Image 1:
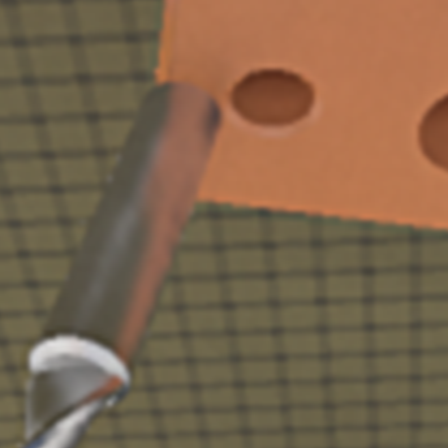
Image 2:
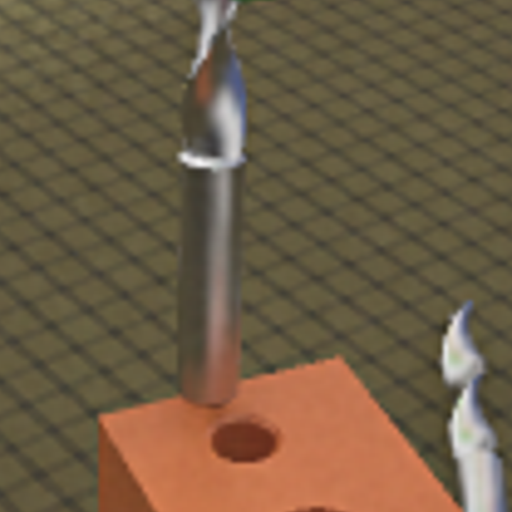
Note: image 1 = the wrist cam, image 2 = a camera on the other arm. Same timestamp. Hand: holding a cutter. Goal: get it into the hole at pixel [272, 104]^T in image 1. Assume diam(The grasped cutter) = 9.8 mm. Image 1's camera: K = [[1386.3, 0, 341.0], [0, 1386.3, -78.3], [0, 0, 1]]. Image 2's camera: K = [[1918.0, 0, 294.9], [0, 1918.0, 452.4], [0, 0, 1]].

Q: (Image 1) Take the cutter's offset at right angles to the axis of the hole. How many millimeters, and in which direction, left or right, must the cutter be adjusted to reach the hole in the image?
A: 10.4 mm, right
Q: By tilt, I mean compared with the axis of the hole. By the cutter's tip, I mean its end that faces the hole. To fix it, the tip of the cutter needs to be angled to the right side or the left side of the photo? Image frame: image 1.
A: It needs to be angled to the left side.
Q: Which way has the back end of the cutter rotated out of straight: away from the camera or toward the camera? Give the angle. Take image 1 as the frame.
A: Toward the camera, 5.9°
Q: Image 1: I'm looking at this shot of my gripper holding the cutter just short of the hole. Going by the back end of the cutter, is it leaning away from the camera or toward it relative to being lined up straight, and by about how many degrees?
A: Toward the camera, 5.9°
